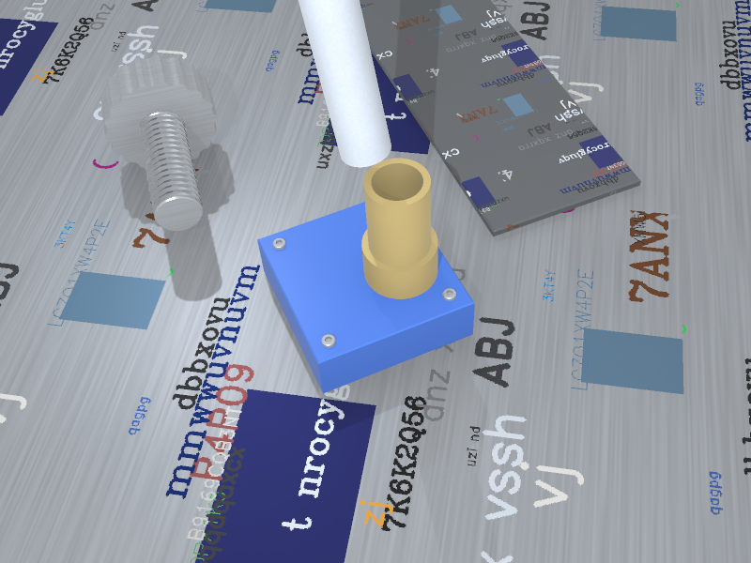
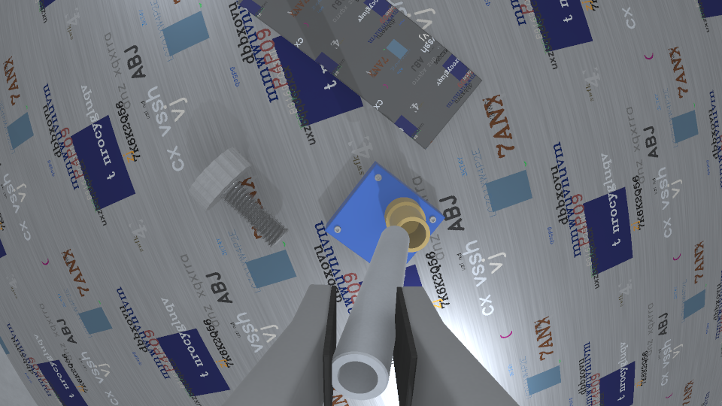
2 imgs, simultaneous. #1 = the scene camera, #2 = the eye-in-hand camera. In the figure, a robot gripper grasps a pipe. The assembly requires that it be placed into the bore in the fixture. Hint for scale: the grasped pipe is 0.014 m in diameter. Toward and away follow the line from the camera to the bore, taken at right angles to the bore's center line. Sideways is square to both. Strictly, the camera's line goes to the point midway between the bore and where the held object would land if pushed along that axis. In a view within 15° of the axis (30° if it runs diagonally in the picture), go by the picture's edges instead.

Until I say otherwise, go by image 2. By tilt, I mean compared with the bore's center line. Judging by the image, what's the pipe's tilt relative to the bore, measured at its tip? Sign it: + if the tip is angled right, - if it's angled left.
9°

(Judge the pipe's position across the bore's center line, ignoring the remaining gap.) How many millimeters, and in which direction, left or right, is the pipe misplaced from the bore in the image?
9 mm, left

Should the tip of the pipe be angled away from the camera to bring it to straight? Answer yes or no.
no

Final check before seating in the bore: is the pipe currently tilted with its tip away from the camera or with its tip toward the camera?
It is tilted with its tip 4° away from the camera.
